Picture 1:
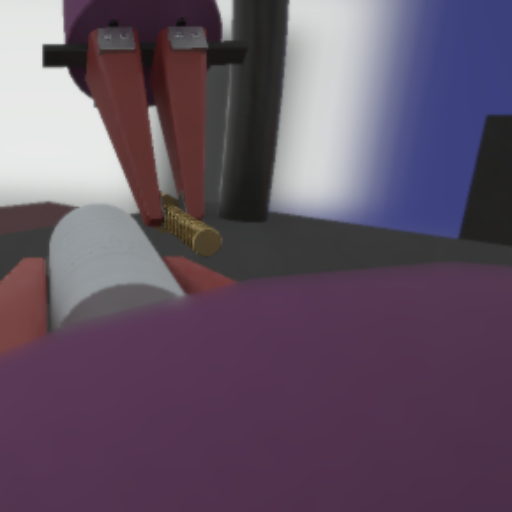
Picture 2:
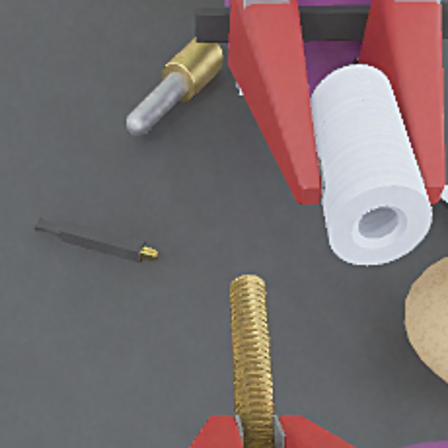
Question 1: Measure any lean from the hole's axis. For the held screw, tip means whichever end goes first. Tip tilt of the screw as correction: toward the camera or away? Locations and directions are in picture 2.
As correction, the tip should be tilted 4.5° away from the camera.

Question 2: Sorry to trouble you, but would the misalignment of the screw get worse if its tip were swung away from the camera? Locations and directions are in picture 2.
No

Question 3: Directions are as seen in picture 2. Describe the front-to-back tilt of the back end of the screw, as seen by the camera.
Leaning away from the camera

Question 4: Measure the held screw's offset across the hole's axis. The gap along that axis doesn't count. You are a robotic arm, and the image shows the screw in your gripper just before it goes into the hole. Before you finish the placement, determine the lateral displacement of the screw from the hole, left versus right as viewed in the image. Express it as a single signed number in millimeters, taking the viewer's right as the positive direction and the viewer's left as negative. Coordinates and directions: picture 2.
-38 mm

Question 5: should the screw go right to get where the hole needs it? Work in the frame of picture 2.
yes
